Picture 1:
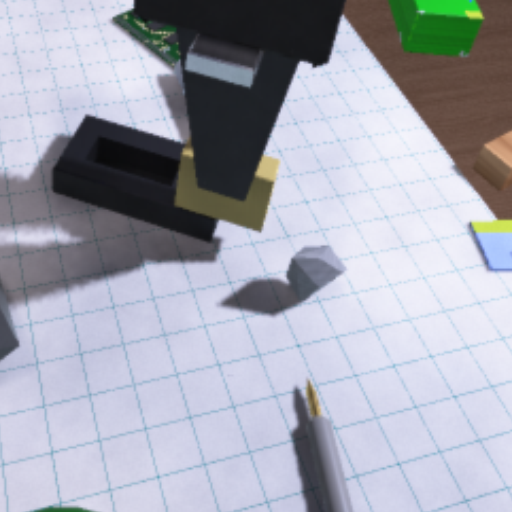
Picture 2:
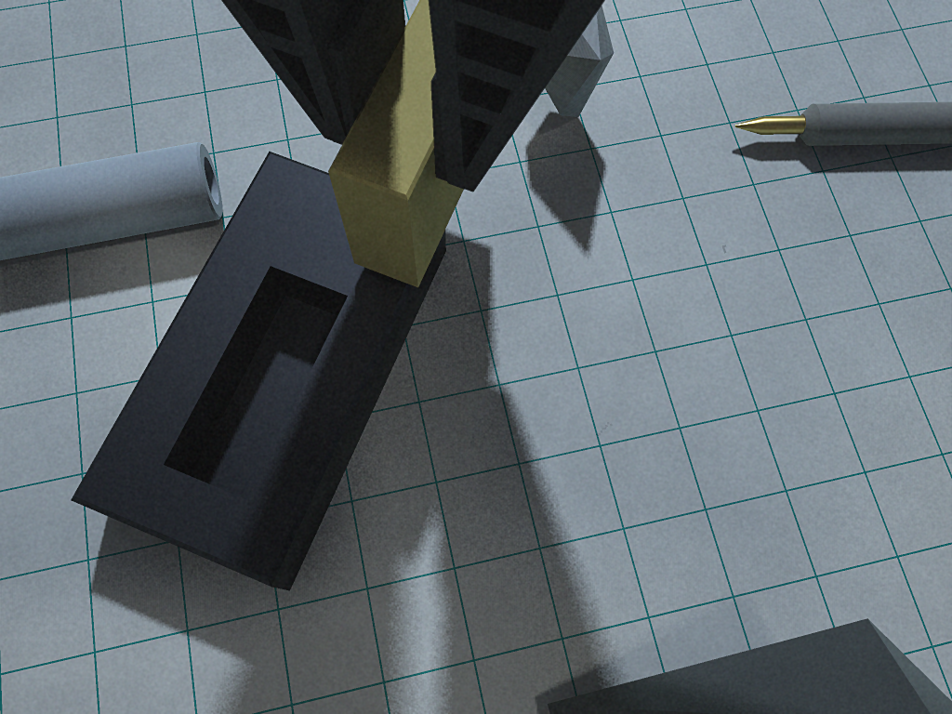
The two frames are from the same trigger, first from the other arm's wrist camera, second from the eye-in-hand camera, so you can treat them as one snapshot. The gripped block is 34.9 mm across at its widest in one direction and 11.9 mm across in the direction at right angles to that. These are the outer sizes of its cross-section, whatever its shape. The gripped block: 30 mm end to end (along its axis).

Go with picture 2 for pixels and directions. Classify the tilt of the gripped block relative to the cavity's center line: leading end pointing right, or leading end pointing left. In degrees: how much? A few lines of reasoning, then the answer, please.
Leading end at (426, 193)
20 mm back along its center line: (421, 126)
If it were straight, that would be at (421, 126)
The difference has a component of 0.0 px right
At about 6.43 px/mm, that's 0.0 / 6.43 = 0.0 mm
Its top leans asin(0.0 / 20) = 0° that way
Answer: 0 degrees
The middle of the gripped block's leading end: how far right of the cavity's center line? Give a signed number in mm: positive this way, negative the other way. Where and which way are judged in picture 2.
36.8
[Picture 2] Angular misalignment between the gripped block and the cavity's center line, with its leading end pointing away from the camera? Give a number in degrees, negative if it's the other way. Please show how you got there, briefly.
If it were straight, the gripped block would be seen about 31° from end-on
It's seen about 31° from end-on
Its top leans 31 - 31 = 0°
Answer: 0
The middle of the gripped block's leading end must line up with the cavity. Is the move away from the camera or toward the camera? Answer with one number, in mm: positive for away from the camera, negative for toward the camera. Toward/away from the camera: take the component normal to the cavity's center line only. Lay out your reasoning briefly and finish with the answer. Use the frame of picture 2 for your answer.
Picture 2: leading end at (426, 193), cavity at (259, 377)
Picture 1: leading end at (221, 208), cavity at (133, 160)
Let g be the gap along the axis, d the offset away from picture 2's camera, and s the offset to the right in picture 2
s ≈ 36.8 mm
In picture 2 it looks 8.4 mm out along the axis: 0.38 g + 0.87 d - 0.33 s = 8.4
In picture 1 it looks -16.2 mm out along the axis: 0.68 g + 0.3 d - 0.67 s = -16.2
Solving: g = 2.5 mm, d = 22.5 mm
Answer: -22.5
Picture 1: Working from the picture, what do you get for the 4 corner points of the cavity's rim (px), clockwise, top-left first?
(98, 135), (182, 161), (171, 186), (84, 159)
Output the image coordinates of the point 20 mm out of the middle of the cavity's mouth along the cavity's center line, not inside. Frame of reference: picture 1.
(136, 126)
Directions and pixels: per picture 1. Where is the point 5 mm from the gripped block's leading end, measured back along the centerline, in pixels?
(222, 200)
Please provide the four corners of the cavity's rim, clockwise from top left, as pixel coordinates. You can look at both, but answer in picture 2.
(270, 265), (347, 295), (246, 499), (163, 464)
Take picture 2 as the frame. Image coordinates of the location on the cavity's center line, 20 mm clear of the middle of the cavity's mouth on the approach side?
(225, 335)
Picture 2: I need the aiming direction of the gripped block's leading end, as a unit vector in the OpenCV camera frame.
[-0.02, 0.32, 0.95]
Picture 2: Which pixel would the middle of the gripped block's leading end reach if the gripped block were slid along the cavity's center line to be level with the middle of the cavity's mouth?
(426, 201)
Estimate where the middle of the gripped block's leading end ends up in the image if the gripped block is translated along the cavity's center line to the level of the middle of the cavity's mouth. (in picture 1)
(220, 212)
